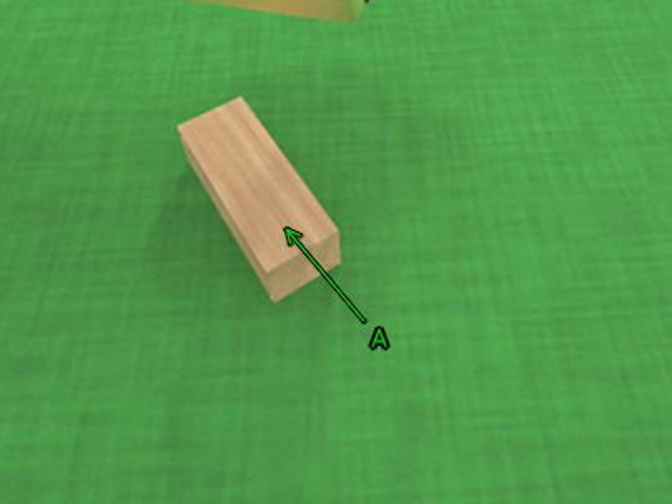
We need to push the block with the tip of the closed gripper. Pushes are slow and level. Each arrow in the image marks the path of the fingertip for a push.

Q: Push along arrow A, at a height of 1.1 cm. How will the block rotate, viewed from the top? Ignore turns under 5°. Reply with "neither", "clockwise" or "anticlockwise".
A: neither
